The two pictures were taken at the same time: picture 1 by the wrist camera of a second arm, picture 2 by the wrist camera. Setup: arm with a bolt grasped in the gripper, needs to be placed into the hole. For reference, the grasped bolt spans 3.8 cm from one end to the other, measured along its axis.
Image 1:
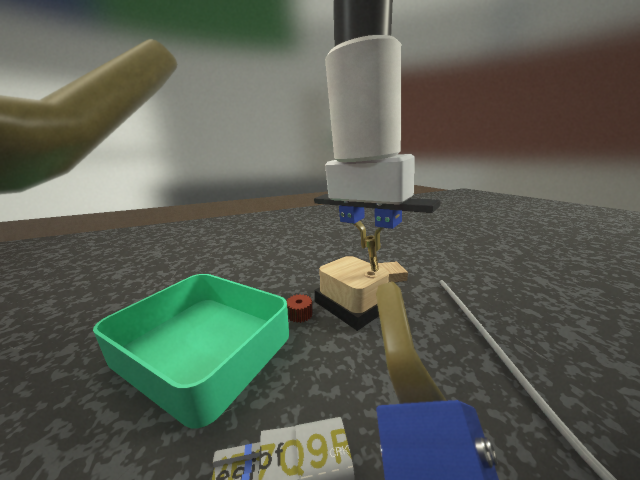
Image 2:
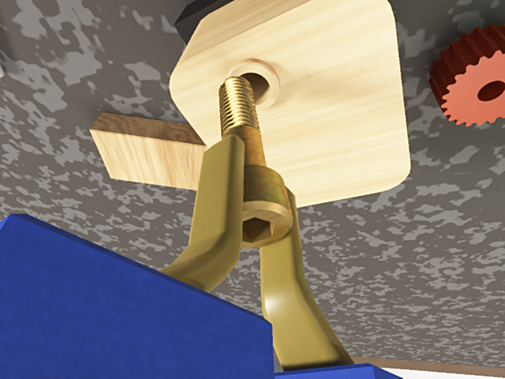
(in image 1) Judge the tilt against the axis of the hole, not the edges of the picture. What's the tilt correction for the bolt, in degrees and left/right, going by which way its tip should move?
11° left
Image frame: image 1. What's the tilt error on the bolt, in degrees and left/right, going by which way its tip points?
11° right
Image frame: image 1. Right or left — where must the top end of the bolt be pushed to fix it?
It must be pushed to the right.
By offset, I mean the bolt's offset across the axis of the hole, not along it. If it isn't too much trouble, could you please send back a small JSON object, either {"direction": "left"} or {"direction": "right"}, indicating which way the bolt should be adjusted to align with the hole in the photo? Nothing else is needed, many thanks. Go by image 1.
{"direction": "left"}
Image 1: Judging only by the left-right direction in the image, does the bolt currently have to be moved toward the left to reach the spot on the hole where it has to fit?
Yes
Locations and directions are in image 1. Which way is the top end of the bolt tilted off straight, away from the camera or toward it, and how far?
Toward the camera, 6 degrees
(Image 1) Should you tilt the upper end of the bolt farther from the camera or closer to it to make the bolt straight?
farther
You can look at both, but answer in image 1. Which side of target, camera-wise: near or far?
Near.
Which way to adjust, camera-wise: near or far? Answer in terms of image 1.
Far.
